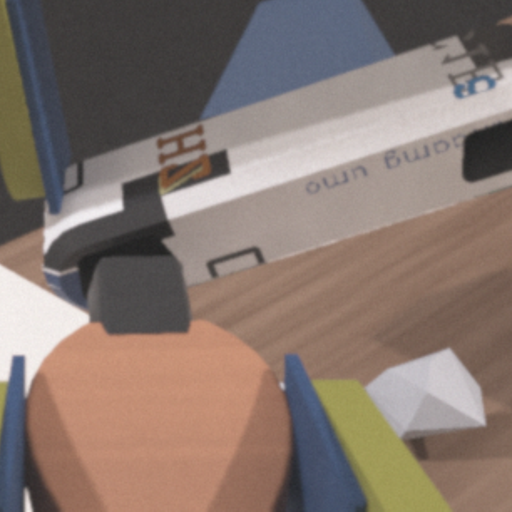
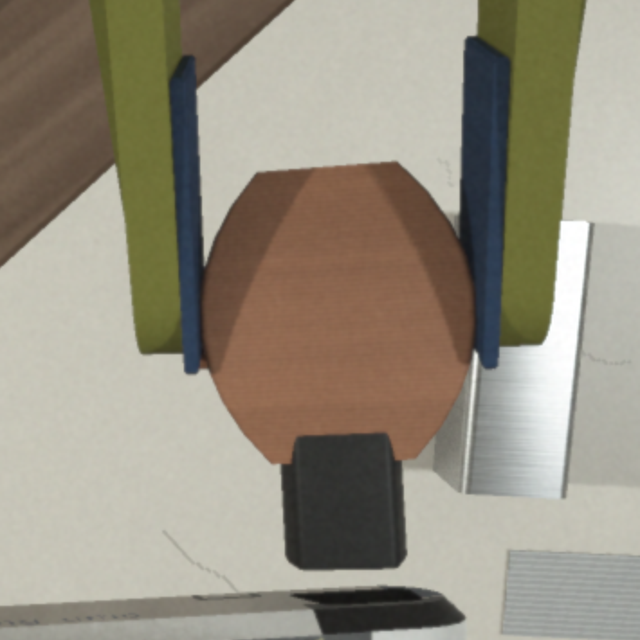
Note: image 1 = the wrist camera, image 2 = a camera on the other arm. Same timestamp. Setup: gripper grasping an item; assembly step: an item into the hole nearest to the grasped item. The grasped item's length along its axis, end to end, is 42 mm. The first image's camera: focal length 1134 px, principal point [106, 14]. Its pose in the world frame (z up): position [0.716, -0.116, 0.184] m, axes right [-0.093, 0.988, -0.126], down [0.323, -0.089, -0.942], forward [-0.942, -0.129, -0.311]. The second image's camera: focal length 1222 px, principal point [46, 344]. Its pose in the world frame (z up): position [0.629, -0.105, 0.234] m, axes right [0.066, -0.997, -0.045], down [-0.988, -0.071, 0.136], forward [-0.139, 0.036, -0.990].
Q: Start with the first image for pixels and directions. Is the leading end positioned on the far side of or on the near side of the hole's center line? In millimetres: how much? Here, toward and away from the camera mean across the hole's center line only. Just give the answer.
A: 1.6 mm to the near side
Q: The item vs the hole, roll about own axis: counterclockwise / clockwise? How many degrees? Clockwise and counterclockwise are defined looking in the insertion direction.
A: 22° clockwise
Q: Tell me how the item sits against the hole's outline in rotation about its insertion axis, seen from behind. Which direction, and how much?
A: Clockwise, 22 degrees
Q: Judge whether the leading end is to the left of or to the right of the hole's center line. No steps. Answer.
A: right
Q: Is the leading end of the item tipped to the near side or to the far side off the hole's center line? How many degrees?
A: 1° to the far side
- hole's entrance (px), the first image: [125, 267]
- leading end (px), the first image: [138, 276]
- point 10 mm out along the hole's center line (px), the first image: [128, 321]
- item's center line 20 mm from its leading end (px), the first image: [151, 392]
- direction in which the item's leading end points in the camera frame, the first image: [-0.05, -0.45, 0.89]
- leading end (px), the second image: [347, 564]
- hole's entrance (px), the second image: [360, 596]
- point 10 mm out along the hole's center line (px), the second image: [358, 503]
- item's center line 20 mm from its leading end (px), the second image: [337, 378]
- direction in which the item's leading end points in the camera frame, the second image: [0.05, 1.00, -0.01]
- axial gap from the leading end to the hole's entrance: 3.7 mm
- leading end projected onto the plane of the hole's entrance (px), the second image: [348, 599]
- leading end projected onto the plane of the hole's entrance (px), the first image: [137, 257]
